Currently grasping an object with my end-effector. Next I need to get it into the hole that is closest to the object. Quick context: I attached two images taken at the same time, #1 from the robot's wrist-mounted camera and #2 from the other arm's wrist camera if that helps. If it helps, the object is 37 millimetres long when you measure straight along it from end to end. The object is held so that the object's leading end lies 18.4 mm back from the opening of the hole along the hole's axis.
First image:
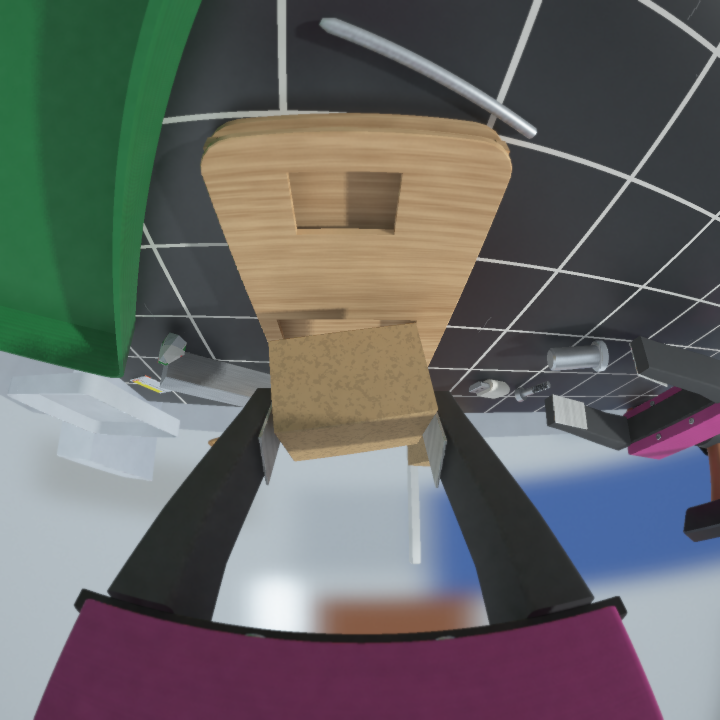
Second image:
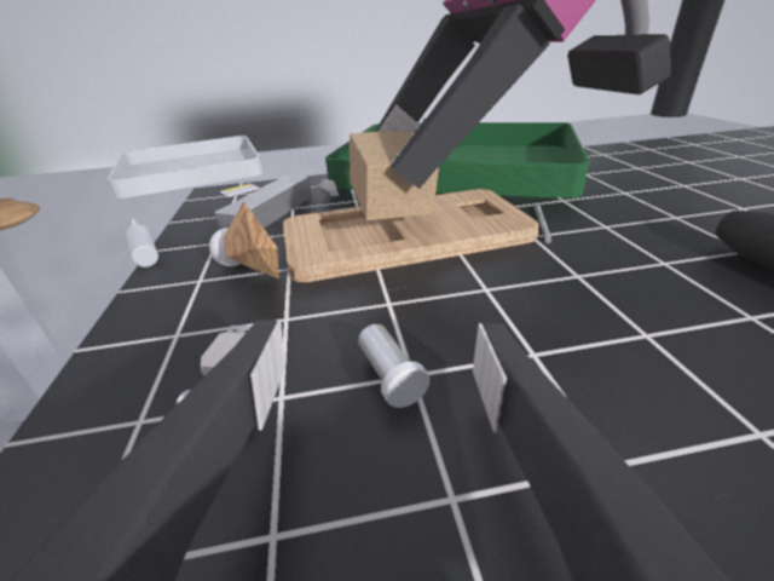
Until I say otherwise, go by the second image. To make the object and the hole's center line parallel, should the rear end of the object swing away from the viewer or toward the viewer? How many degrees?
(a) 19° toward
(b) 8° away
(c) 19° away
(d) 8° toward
b

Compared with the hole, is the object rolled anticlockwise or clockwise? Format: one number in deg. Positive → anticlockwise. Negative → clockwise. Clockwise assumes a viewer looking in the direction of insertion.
0

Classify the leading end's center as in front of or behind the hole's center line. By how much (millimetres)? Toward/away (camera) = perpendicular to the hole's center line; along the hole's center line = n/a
5.8 mm behind

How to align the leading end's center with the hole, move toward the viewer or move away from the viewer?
toward
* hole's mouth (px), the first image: (347, 345)
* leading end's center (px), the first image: (343, 358)
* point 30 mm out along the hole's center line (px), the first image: (346, 400)
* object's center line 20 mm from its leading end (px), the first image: (350, 400)
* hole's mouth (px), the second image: (358, 227)
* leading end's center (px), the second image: (389, 197)
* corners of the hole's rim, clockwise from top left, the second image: (317, 216), (382, 207), (405, 239), (328, 252)
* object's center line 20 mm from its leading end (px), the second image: (390, 171)
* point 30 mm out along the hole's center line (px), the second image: (354, 187)
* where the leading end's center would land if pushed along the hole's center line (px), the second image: (390, 221)
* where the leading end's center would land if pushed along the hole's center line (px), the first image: (344, 321)
